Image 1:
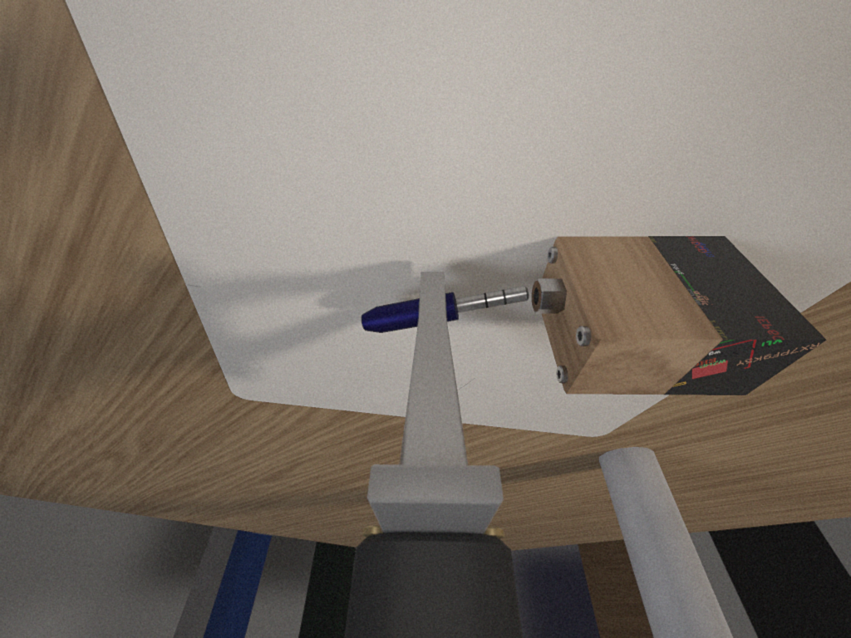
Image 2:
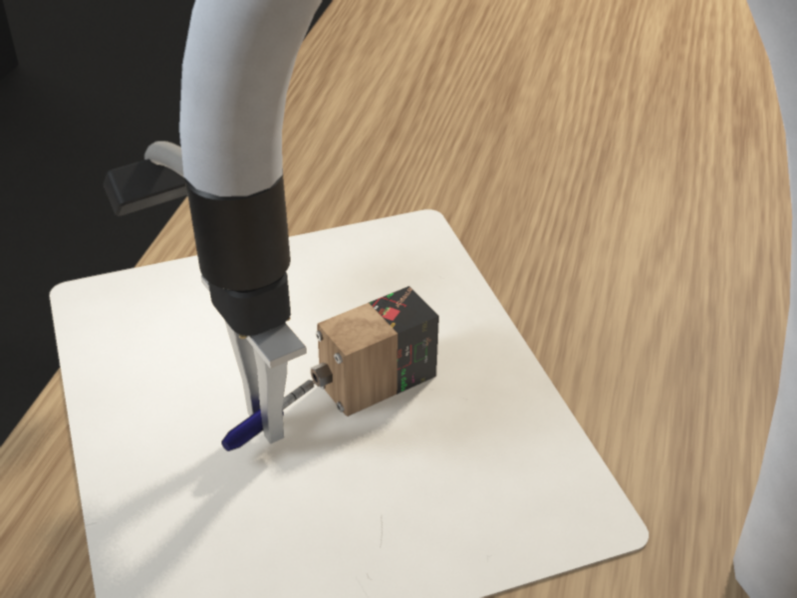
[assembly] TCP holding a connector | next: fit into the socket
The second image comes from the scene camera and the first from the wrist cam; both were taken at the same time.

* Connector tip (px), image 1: [528, 292]
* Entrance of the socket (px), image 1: [536, 296]
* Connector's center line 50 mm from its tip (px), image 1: [410, 314]
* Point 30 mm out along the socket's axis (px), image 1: [461, 296]
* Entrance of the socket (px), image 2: [315, 377]
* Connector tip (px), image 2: [312, 382]
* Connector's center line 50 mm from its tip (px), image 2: [252, 425]
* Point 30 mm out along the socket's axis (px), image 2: [272, 395]
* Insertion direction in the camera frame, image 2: [0.84, -0.34, 0.41]
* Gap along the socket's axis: 2.6 mm
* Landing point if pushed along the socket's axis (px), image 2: [315, 381]
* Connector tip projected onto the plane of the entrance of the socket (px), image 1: [534, 292]
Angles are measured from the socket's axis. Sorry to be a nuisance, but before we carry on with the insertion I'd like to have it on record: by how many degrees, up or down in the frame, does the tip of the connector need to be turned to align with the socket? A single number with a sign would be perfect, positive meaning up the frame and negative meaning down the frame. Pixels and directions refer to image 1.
-11°
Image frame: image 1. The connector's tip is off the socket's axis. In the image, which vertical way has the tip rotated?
Up
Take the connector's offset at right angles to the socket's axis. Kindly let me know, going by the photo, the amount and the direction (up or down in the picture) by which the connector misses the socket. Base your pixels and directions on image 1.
Up, 1.4 mm
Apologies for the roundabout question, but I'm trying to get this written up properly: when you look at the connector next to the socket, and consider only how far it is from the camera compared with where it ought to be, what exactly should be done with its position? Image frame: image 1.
Move it closer to the camera
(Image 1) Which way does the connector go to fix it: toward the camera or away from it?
Toward the camera, 2.4 mm.
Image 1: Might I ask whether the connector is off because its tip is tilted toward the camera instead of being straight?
Yes
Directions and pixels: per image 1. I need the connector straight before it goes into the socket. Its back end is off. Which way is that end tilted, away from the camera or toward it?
Away from the camera.
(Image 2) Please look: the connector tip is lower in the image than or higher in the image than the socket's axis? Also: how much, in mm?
Lower, 2.3 mm
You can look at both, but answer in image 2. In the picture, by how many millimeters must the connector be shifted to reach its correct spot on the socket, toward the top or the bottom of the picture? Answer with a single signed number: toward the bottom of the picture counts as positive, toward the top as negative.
-2.3 mm
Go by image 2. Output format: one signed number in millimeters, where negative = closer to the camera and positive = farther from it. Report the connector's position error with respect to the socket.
1.5
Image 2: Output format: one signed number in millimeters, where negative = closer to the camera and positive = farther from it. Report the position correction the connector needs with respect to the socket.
-1.5
